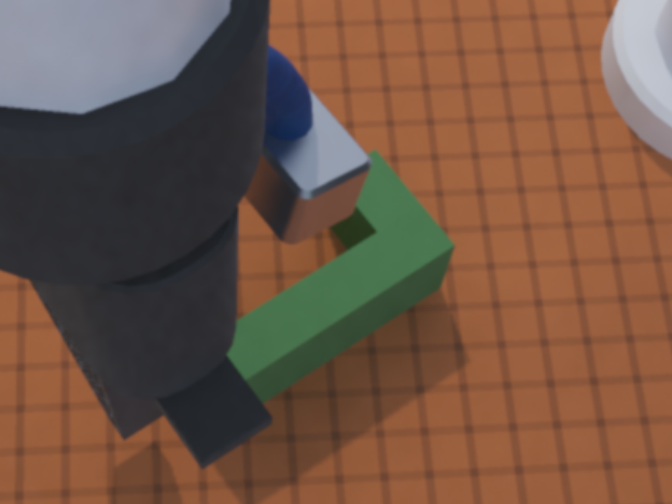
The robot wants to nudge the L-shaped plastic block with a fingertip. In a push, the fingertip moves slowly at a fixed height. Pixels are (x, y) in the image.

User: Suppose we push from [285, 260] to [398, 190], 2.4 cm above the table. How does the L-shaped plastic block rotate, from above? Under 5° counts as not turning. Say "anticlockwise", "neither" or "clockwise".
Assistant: clockwise

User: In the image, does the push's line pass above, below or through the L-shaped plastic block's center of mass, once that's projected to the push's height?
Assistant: Above it

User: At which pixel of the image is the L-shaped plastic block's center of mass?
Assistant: [335, 292]

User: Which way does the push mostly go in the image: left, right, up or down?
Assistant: right
